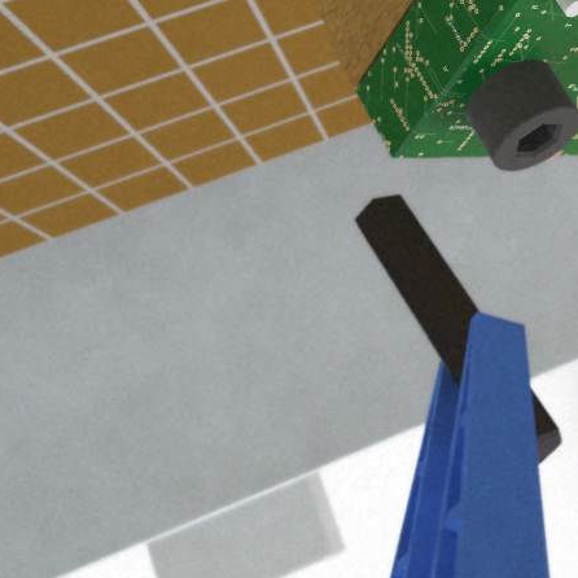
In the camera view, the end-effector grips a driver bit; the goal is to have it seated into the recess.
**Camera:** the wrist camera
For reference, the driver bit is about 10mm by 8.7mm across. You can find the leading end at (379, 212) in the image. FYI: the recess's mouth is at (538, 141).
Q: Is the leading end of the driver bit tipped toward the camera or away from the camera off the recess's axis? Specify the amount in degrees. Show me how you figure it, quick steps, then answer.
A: If it were straight, the driver bit would be seen about 63° from end-on
It's seen about 53° from end-on
Its tail end leans 63 - 53 = 10° toward the camera, so its leading end points away from the camera
Answer: Away, 10°
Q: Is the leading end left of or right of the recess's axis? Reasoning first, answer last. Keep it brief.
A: Leading end at (379, 212), recess at (538, 141)
Gap along the axis ≈ 12.4 mm
Pushed straight in, it lands at (350, 155)
Its miss has a component of 169.3 px left
Scale that way ≈ 5.25 px/mm
Offset = 169.3 / 5.25 = 32.2 mm
Answer: Left
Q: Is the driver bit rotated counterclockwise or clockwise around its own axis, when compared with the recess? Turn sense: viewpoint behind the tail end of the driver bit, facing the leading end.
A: Counterclockwise
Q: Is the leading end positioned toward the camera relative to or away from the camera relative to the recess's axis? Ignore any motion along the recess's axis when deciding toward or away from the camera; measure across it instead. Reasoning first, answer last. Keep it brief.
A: Leading end at (379, 212), recess at (538, 141)
Gap along the axis ≈ 12.4 mm
Pushed straight in, it lands at (350, 155)
Its miss has a component of 78.9 px toward the camera
Scale that way ≈ 2.5 px/mm
Offset = 78.9 / 2.5 = 31.6 mm
Answer: Toward
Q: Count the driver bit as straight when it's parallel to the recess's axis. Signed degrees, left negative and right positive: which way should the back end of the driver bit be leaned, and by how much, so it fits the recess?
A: -6°
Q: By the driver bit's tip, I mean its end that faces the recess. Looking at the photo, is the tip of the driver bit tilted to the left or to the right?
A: To the left.
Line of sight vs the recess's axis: 64°
